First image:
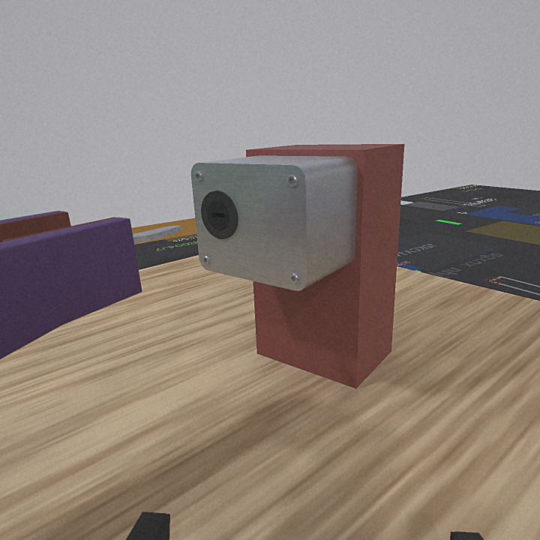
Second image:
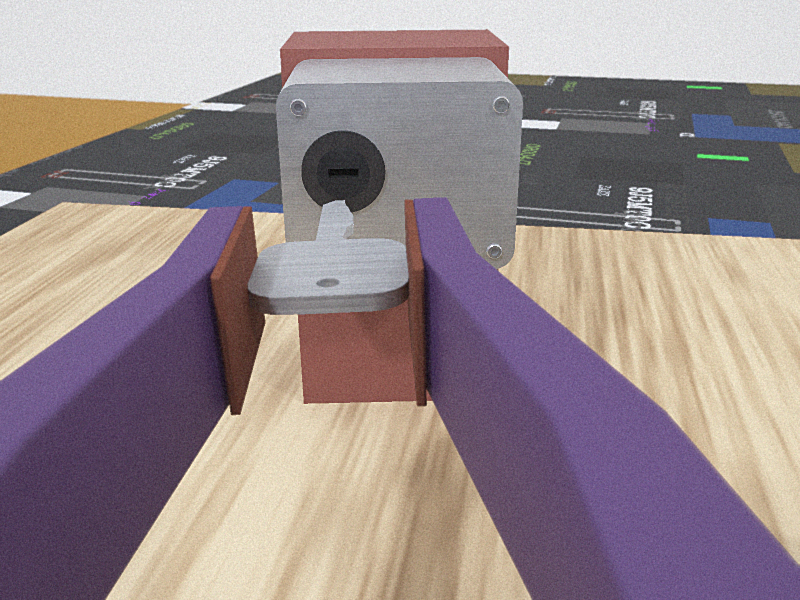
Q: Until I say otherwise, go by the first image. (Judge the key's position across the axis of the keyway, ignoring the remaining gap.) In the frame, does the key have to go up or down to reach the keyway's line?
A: It has to go up in the frame.
